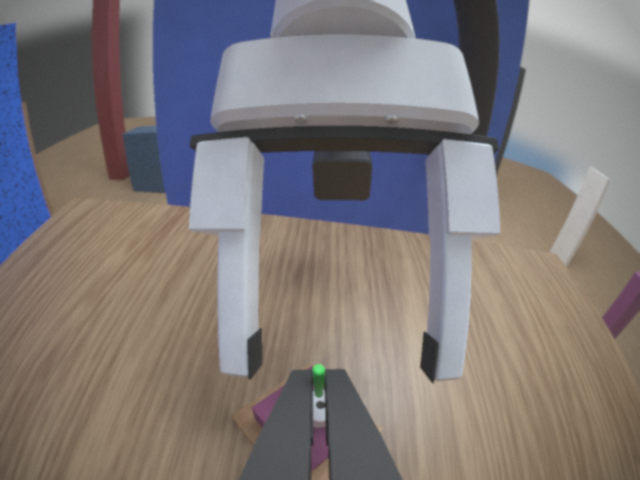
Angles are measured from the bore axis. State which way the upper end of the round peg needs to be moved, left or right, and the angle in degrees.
Right, 4 degrees
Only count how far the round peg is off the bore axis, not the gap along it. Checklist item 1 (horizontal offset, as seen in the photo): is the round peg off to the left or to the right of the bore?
Left
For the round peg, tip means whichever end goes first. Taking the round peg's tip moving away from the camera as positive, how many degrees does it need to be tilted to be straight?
-9°
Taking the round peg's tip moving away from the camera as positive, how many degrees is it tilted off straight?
9°
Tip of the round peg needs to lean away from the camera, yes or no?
No
